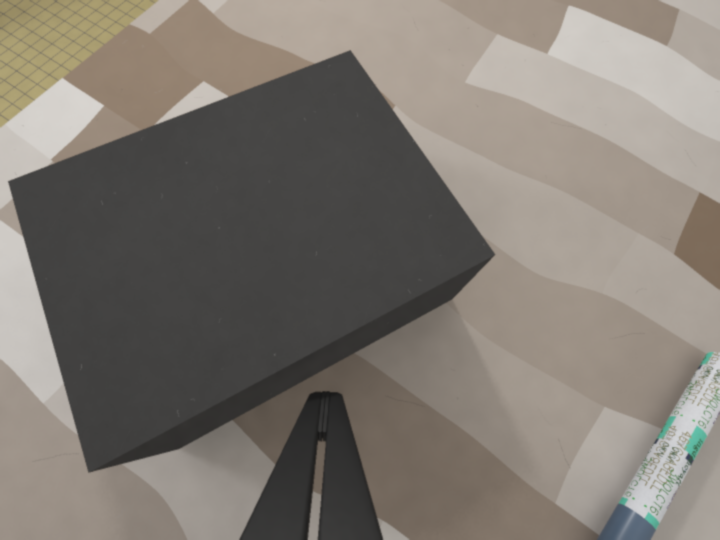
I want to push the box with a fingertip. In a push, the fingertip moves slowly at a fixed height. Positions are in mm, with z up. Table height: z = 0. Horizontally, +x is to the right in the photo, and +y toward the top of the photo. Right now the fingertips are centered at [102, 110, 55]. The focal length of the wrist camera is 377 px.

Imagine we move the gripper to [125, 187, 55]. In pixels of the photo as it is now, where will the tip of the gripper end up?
[381, 225]

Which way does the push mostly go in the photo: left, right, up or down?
up

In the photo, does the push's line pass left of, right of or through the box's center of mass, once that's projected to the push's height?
Right of it

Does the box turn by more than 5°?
Yes.

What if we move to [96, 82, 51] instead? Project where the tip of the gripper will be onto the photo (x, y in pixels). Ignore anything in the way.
[310, 470]

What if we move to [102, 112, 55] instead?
[326, 389]
